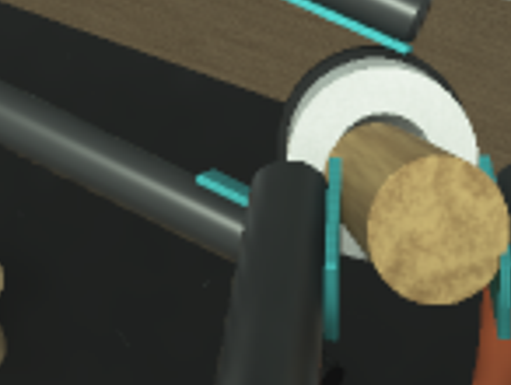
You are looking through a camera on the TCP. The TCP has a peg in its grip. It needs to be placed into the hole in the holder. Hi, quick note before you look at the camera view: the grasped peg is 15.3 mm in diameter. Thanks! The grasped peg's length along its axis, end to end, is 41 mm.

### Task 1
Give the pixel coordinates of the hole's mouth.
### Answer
(383, 164)
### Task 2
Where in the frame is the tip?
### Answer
(377, 178)
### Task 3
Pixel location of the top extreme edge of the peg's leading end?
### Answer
(376, 123)
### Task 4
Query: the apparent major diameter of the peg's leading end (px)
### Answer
112 px
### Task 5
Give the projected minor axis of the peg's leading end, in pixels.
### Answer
106 px
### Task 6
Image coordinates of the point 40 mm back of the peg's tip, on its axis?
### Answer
(437, 227)
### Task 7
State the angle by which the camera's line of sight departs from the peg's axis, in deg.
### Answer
12°
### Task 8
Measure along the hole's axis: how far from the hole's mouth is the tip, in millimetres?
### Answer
Hard to tell when looking along the axis: about 7 to 27 mm. A side view would help.
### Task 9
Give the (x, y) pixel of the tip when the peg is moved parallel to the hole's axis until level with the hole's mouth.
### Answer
(368, 157)
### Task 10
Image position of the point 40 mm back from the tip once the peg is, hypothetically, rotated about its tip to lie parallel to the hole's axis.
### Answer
(408, 255)
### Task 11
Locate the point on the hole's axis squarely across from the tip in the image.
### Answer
(393, 185)
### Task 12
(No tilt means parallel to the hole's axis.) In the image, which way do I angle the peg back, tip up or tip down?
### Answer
Tip up
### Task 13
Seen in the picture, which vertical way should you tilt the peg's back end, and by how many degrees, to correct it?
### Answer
Down, 4°
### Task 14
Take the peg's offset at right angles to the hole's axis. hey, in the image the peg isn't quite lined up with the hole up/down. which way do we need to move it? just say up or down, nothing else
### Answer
down
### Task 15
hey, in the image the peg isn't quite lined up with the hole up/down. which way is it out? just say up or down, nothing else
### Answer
up
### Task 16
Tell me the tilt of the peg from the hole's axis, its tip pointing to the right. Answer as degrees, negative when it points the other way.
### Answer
-4
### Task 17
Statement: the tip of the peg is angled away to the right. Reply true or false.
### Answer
false
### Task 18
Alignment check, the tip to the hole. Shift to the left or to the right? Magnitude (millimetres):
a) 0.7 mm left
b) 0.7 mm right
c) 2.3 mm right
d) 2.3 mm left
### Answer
c
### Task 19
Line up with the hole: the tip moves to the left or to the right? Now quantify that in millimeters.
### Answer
Right, 2.3 mm
